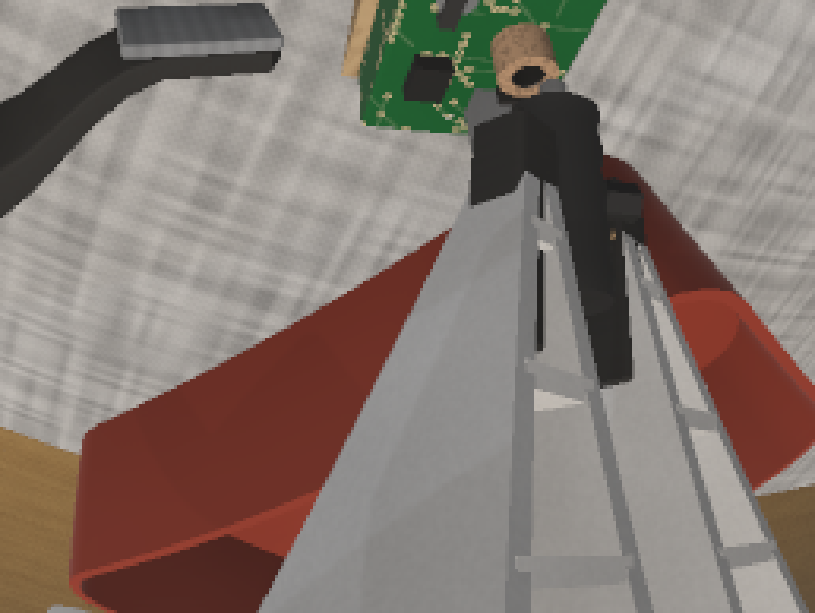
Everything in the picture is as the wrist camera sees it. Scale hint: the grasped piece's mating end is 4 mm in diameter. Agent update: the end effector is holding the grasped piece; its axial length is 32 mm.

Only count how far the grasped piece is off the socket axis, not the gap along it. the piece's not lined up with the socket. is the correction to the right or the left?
to the left
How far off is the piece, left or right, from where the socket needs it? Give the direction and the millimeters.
2.9 mm right
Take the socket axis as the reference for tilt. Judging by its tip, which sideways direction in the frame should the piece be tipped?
Left
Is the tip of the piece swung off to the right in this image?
Yes.
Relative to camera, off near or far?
Far
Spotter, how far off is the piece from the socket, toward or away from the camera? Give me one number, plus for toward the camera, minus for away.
-1.2 mm
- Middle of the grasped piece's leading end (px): (553, 86)
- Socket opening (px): (528, 77)
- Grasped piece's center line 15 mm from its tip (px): (557, 180)
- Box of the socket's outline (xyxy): [512, 66, 544, 87]
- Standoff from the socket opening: 1.9 mm
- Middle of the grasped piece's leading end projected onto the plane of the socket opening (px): (550, 76)
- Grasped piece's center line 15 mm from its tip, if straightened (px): (579, 176)
